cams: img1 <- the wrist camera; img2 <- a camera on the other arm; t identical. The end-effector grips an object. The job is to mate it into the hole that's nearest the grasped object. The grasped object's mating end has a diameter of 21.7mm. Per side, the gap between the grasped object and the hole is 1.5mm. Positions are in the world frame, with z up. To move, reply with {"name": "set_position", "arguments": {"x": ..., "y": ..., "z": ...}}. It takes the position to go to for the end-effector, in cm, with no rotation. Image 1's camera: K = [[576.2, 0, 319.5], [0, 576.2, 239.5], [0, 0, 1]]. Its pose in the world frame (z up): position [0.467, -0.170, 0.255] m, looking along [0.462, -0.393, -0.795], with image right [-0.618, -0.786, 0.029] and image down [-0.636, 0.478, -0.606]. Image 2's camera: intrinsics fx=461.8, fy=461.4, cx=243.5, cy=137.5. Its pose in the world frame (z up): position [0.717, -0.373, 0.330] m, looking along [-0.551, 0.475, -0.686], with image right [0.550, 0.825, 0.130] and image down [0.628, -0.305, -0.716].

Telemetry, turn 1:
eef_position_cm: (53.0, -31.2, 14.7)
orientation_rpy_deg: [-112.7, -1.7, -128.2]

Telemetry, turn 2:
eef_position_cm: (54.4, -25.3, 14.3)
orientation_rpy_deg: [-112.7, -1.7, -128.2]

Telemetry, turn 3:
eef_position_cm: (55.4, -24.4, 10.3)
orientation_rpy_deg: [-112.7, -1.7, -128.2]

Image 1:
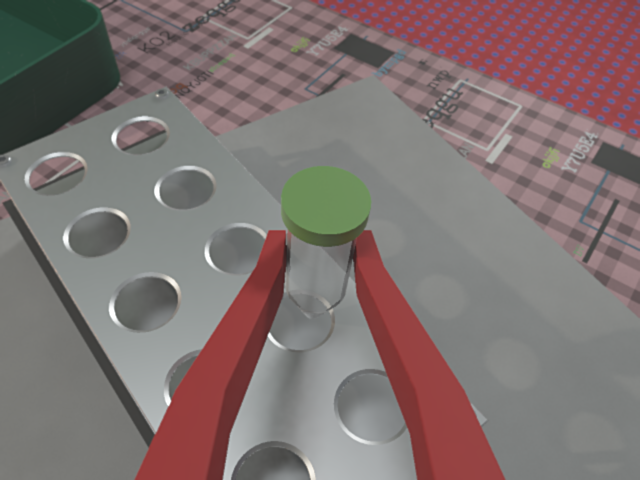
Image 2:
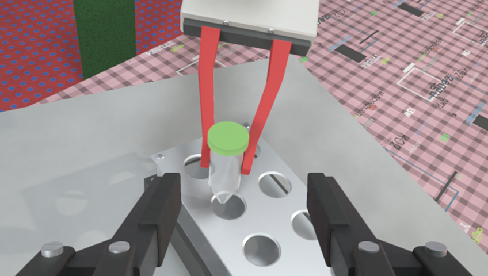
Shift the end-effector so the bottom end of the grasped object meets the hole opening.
{"name": "set_position", "arguments": {"x": 55.7, "y": -24.0, "z": 9.8}}
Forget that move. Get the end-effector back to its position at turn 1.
{"name": "set_position", "arguments": {"x": 53.0, "y": -31.2, "z": 14.7}}
